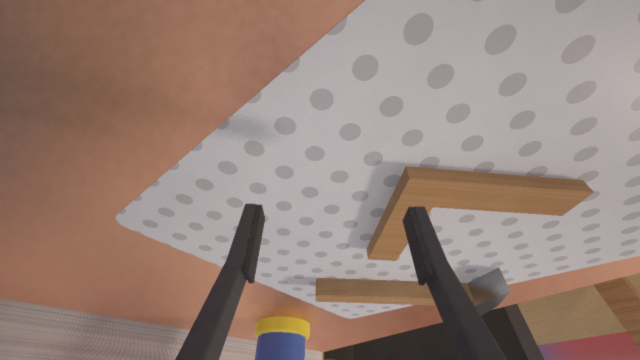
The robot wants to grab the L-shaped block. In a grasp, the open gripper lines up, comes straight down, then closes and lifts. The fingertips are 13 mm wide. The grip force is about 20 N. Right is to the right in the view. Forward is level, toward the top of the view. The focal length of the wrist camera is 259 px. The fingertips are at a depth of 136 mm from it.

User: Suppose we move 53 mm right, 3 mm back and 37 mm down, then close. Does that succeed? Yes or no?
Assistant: No

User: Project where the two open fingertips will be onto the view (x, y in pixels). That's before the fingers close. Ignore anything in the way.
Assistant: (357, 165) and (474, 167)
